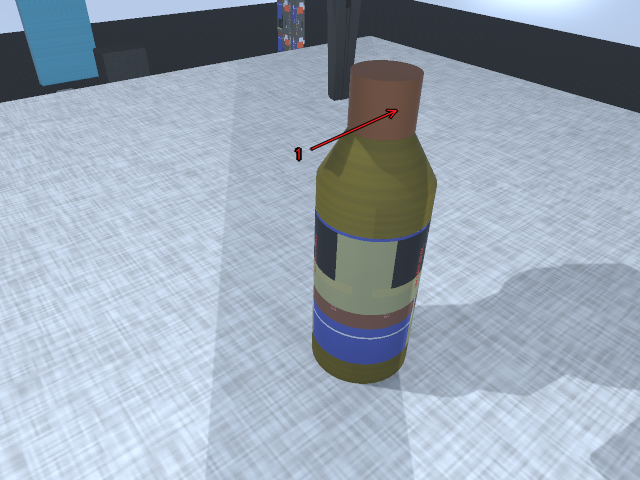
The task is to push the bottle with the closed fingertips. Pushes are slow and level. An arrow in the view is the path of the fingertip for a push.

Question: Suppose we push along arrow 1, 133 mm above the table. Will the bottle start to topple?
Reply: Yes.
